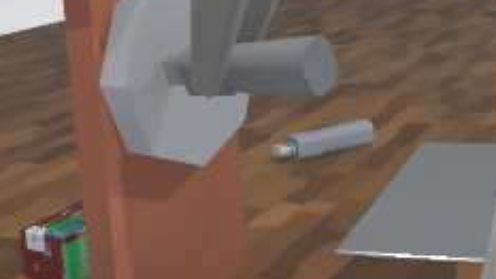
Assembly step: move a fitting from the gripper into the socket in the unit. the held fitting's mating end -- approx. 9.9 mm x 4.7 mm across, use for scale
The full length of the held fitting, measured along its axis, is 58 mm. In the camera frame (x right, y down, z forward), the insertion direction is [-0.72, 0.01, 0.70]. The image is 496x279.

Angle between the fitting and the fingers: 57°
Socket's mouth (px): (171, 70)

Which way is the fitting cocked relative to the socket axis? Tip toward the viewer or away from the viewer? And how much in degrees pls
5° away

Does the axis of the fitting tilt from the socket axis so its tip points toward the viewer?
No

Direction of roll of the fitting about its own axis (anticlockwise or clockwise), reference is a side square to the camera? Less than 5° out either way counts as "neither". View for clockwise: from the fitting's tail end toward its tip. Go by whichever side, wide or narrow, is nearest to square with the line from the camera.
Anticlockwise
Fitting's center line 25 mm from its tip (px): (230, 68)

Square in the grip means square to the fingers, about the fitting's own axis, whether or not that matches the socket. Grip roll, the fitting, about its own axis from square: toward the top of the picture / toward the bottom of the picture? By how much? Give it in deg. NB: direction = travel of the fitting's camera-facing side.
7° down
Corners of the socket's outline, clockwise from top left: (164, 56), (174, 53), (177, 84), (167, 87)
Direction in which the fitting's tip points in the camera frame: [-0.66, 0.09, 0.75]
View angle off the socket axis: 49°

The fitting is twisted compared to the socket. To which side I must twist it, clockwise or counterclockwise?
Clockwise

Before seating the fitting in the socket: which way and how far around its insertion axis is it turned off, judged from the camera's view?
counterclockwise 24°

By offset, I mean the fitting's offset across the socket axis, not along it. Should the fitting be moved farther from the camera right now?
Yes

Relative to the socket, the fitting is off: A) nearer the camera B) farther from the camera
A
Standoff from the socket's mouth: 2.5 mm

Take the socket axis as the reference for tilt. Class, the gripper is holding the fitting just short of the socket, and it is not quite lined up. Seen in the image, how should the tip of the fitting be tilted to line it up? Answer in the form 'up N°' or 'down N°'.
up 4°
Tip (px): (171, 69)
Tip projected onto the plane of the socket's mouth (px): (165, 69)
